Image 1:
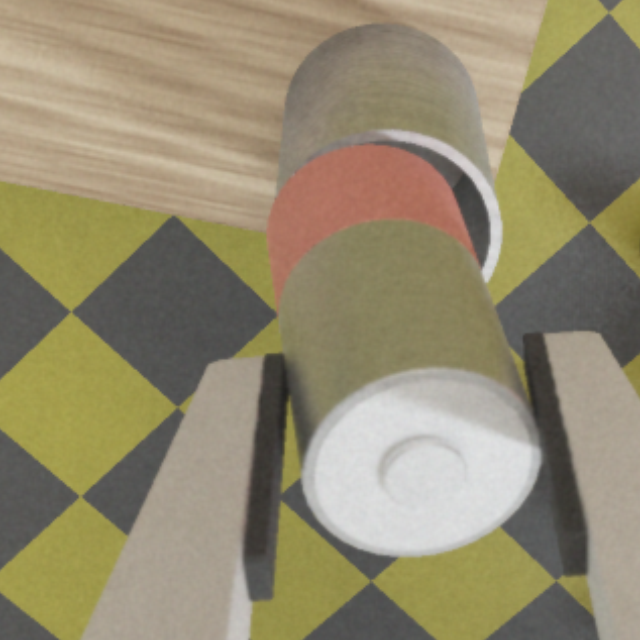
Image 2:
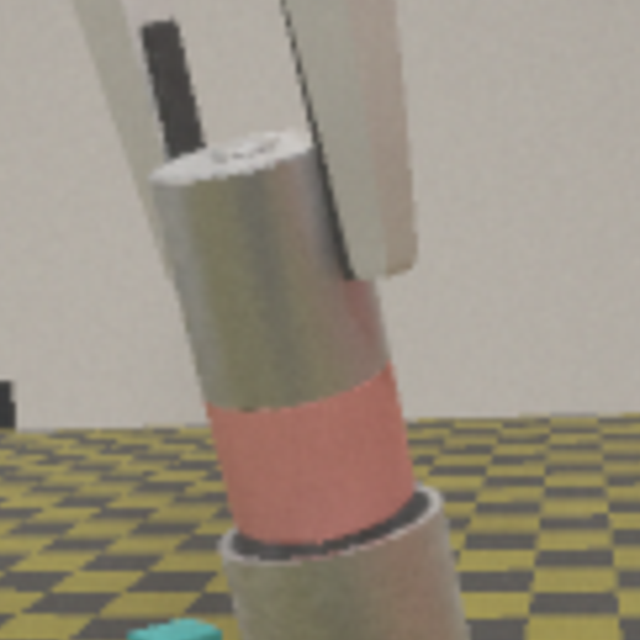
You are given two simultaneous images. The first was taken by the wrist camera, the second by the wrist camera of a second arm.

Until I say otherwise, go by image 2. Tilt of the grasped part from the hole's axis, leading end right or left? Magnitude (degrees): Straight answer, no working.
left, 0.6°
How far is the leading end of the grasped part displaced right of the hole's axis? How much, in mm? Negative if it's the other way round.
-0.2
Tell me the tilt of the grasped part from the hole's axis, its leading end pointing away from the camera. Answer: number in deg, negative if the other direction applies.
+8.1
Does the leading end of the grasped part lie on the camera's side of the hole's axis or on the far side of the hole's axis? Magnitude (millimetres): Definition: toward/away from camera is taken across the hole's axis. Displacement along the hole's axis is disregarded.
far side, 3.7 mm
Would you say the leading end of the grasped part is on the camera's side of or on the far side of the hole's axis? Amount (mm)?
far side, 3.7 mm
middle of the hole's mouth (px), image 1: (386,237)
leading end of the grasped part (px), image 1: (363,230)
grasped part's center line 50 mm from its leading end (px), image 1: (423,469)
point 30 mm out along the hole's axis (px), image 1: (391,352)
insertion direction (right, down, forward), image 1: [-0.04, -0.54, 0.84]
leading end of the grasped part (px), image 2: (324,501)
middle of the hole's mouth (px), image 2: (329,520)
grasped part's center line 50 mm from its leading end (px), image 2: (245,151)
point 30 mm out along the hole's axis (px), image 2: (280,308)
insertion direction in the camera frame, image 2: [0.24, 0.95, 0.22]
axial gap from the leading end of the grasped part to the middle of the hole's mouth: 1.8 mm
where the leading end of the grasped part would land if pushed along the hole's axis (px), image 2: (327,513)
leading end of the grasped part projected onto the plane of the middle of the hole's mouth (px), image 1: (363,224)
